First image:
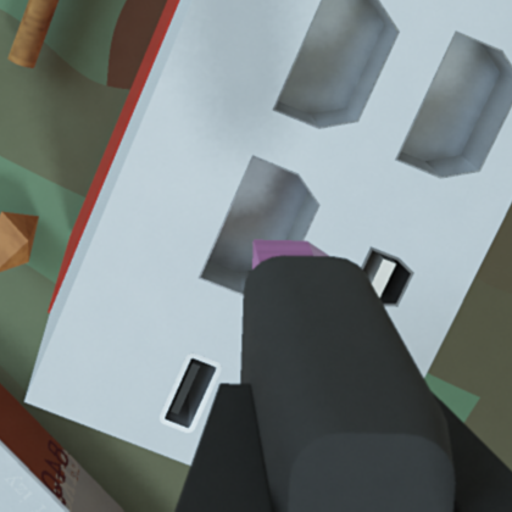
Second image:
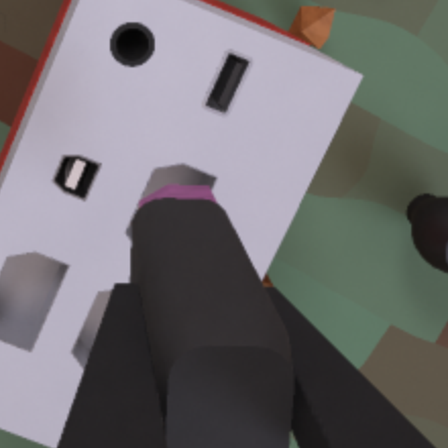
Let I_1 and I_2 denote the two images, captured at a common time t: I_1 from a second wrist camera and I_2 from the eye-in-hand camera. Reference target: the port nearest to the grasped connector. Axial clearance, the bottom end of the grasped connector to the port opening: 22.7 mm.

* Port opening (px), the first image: (262, 232)
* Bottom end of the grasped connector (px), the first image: (294, 313)
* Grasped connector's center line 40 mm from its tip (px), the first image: (347, 479)
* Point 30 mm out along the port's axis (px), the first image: (285, 308)
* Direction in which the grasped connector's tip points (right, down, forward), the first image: [0.01, -0.16, 0.99]
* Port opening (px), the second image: (167, 212)
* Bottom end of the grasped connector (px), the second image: (171, 240)
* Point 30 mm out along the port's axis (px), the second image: (189, 279)
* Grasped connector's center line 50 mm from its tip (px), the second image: (227, 429)
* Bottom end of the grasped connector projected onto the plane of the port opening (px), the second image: (157, 194)
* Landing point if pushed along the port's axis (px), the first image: (276, 255)
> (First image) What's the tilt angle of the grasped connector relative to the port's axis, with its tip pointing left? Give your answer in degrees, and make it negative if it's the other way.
0
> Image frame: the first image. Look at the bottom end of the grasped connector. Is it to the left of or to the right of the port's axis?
Right
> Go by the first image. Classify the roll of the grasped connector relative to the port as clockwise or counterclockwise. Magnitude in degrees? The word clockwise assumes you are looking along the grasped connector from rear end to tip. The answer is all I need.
Counterclockwise, 21°
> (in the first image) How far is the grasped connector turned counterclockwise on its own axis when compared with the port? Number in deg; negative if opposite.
+21
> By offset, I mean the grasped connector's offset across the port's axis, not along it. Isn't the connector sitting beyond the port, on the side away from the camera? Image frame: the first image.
Yes
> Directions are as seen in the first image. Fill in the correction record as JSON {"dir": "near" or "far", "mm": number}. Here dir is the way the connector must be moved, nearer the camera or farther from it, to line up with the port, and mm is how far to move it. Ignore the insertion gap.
{"dir": "near", "mm": 4.5}
